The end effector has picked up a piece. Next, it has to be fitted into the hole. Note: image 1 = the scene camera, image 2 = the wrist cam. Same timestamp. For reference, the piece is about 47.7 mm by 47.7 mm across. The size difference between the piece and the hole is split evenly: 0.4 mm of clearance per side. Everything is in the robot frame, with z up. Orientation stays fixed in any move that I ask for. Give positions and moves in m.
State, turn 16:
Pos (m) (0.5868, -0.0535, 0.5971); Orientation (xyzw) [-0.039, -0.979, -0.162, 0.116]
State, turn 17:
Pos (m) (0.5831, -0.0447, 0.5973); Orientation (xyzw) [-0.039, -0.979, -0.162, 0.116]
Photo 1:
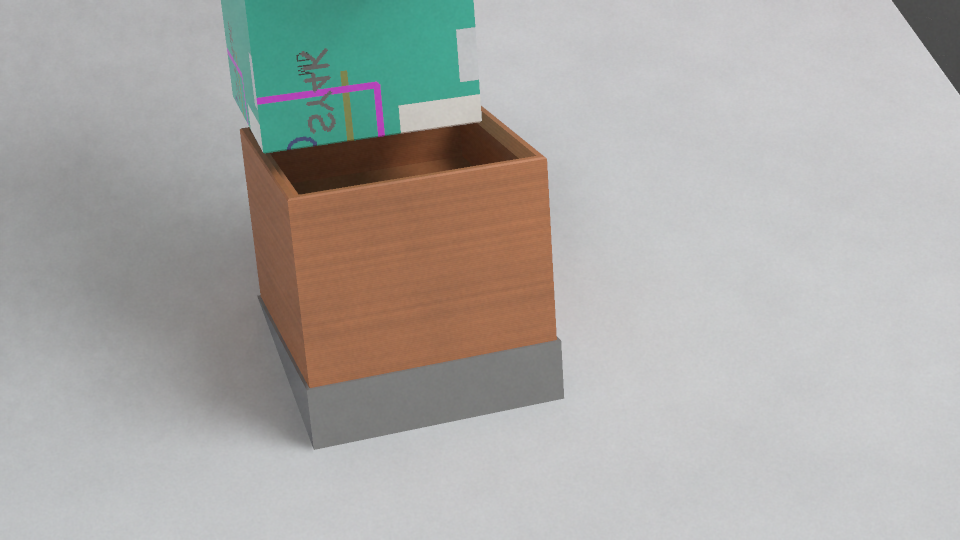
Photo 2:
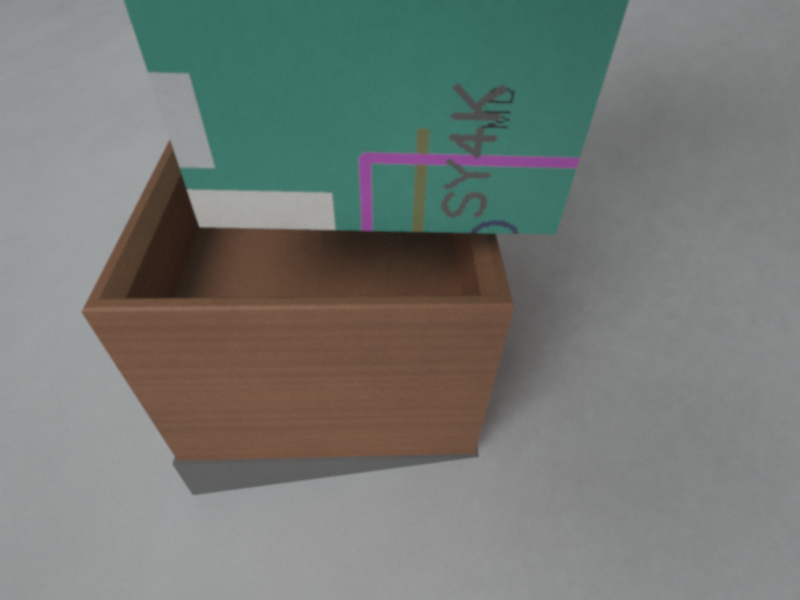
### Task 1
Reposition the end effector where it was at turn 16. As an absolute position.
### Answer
(0.5868, -0.0535, 0.5971)

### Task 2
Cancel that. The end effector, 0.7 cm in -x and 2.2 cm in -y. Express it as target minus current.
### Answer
(-0.0070, -0.0220, 0.0000)
